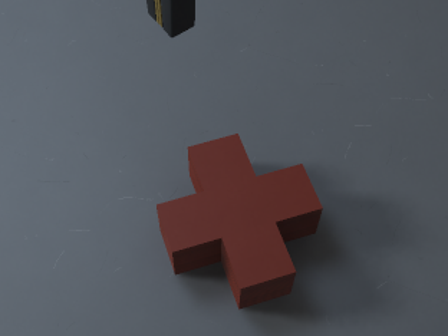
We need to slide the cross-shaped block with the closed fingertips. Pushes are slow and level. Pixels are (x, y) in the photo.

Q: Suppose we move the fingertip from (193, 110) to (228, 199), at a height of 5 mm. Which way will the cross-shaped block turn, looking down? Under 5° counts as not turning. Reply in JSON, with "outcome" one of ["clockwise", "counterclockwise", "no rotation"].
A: {"outcome": "no rotation"}
